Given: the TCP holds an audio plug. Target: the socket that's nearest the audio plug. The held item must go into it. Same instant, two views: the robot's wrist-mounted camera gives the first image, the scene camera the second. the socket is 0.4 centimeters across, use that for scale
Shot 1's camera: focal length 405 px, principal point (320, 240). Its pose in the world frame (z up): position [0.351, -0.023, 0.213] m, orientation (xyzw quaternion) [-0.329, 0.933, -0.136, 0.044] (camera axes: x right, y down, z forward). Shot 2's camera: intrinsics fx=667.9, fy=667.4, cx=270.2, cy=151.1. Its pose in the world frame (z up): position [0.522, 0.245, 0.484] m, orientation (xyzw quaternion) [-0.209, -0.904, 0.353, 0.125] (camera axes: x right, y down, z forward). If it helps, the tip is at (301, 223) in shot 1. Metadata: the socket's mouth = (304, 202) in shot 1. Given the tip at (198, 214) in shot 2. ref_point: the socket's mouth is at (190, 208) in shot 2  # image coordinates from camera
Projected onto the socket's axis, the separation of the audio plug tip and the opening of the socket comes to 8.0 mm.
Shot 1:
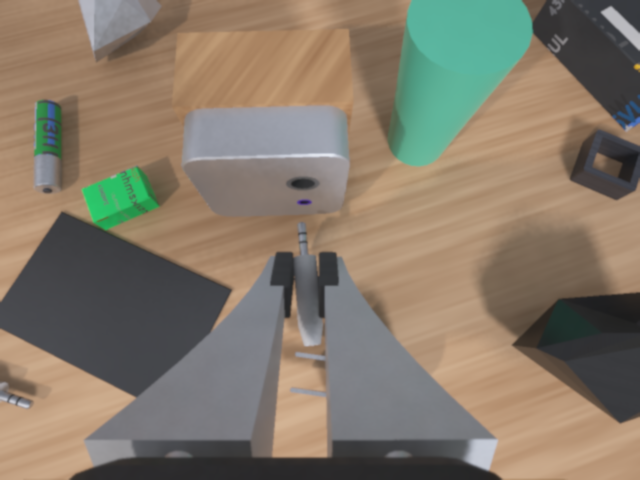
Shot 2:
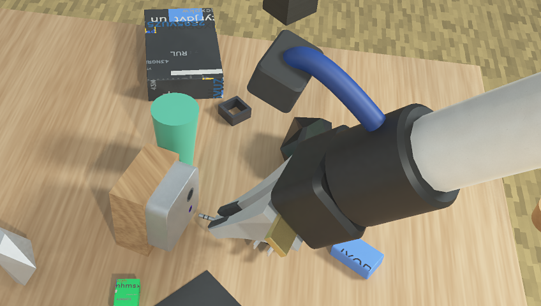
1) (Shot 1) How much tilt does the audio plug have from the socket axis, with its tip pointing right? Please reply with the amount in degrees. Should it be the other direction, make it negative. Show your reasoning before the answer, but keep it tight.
Tip at (301, 223)
30 mm back along its center line: (308, 299)
If it were straight, that would be at (303, 299)
The difference has a component of 5.0 px right
At about 2.68 px/mm, that's 5.0 / 2.68 = 1.9 mm
Its rear end leans asin(1.9 / 30) = 4° that way, so its tip points left
=> -4

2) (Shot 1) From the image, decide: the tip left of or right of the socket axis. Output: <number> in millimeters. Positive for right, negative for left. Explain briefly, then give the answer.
Tip at (301, 223), socket at (304, 202)
Gap along the axis ≈ 8.0 mm
Pushed straight in, it lands at (301, 204)
Its miss has a component of 3.5 px left
Scale that way ≈ 2.52 px/mm
Offset = 3.5 / 2.52 = 1.4 mm
=> -1.4
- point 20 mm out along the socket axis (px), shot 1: (305, 251)
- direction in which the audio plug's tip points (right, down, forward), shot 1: [-0.10, -0.96, 0.27]
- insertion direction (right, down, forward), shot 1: [-0.04, -0.96, 0.28]
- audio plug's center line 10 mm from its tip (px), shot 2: (210, 218)
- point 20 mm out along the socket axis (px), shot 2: (213, 217)
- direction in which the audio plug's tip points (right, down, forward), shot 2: [-0.95, -0.28, 0.15]
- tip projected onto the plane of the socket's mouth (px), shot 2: (189, 211)
